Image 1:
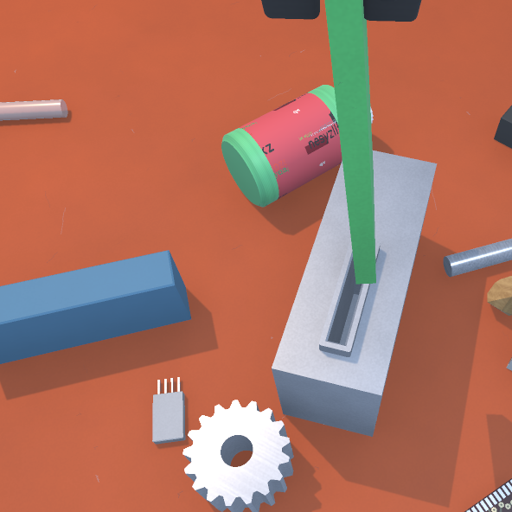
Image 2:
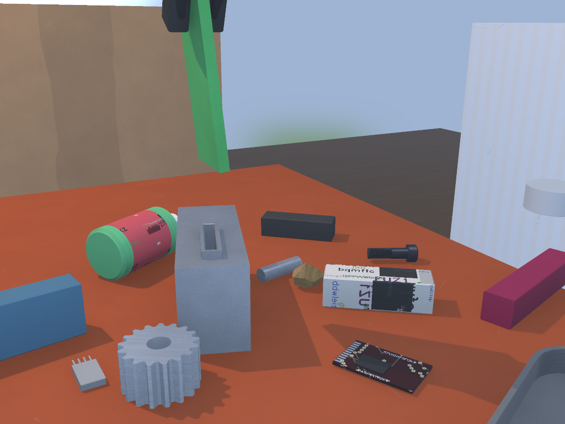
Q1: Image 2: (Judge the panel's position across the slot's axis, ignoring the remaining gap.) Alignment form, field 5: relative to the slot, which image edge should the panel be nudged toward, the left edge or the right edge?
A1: Left edge
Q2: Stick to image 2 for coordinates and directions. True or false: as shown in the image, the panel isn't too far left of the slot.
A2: True
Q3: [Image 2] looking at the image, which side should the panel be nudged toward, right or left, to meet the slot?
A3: left
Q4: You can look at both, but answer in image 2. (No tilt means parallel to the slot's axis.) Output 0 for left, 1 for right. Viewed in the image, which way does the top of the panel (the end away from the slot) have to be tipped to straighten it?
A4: 1
